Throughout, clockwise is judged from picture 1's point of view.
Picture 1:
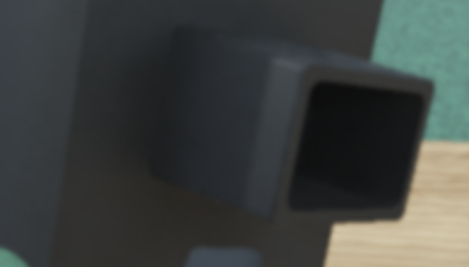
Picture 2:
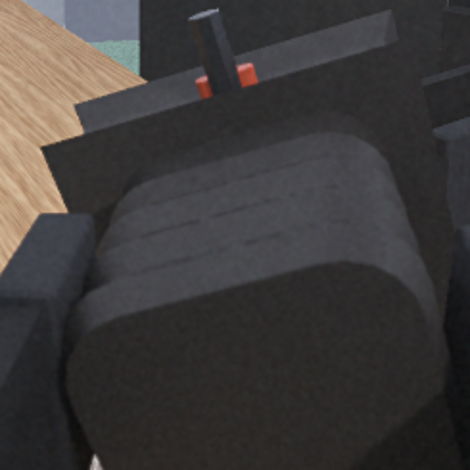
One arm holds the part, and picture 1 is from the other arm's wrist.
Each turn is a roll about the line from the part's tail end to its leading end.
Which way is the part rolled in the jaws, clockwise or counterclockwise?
Clockwise
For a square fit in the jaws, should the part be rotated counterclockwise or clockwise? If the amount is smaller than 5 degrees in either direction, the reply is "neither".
Counterclockwise
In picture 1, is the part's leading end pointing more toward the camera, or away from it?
Toward
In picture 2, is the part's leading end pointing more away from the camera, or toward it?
Away
